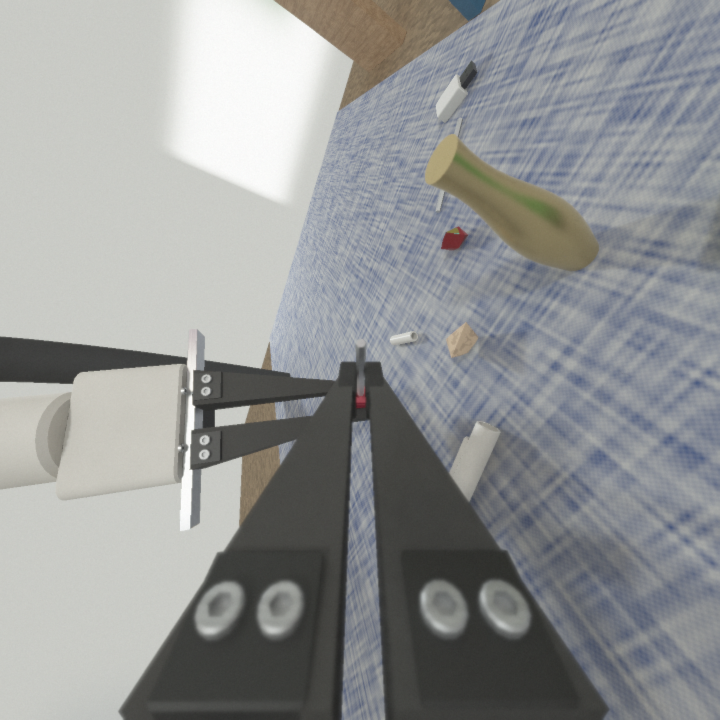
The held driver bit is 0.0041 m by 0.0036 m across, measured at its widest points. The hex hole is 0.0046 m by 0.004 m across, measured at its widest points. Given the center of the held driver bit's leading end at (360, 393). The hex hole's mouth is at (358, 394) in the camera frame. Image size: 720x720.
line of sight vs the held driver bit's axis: 14°
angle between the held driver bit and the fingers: 43°
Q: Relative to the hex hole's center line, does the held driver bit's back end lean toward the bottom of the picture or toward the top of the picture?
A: up
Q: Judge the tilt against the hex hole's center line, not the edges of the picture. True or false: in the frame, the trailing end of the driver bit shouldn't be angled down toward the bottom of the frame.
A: False
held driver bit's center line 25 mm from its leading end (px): (360, 381)
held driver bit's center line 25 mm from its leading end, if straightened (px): (360, 383)
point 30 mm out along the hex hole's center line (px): (357, 382)
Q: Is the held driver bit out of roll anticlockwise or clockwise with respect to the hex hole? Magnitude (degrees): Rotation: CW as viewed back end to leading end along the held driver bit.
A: Can't tell exactly from this view: probably between 54° clockwise and 18° clockwise. I'd look again from closer, or from another side.
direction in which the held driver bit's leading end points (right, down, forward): [0.00, 0.36, 0.93]
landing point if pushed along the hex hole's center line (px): (360, 395)
